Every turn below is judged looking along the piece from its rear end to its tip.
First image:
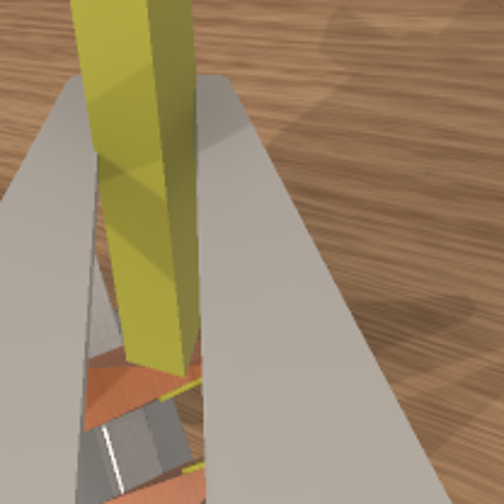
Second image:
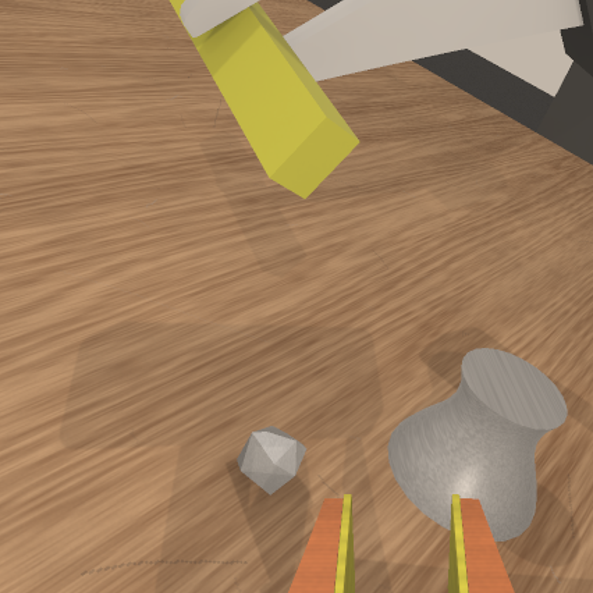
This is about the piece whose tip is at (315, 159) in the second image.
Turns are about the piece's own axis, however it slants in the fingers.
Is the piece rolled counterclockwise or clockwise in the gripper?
Clockwise
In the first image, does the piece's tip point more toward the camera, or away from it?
Away
